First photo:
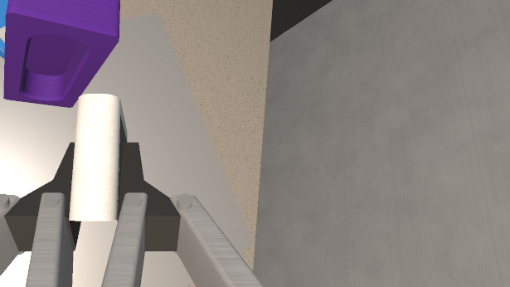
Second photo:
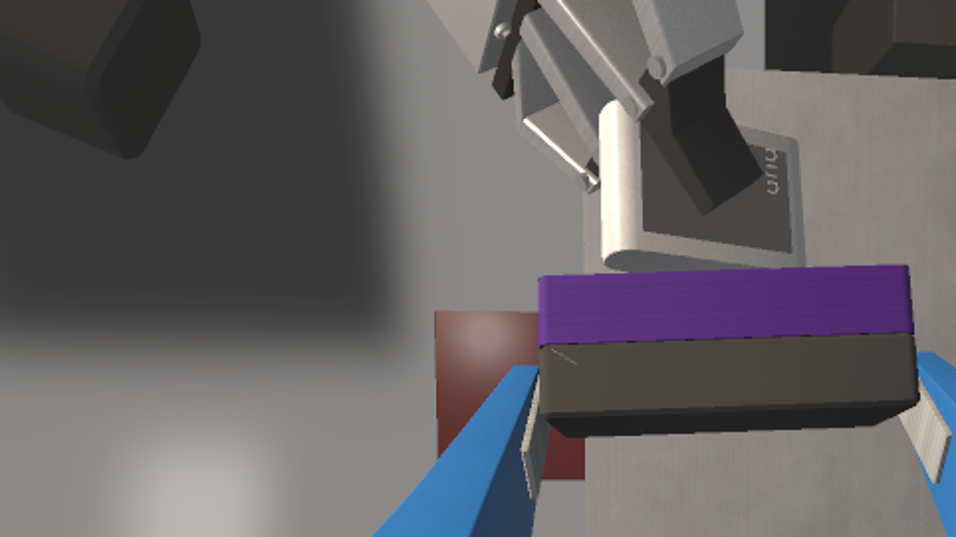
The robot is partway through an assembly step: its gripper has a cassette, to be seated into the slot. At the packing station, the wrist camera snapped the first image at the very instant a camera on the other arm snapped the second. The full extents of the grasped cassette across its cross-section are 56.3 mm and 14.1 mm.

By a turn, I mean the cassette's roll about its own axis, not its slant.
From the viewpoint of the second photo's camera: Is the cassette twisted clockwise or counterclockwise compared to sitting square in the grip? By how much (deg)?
0.0°
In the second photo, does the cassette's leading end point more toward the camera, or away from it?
Toward
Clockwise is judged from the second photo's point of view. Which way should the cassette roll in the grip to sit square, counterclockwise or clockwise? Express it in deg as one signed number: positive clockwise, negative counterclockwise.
0.0
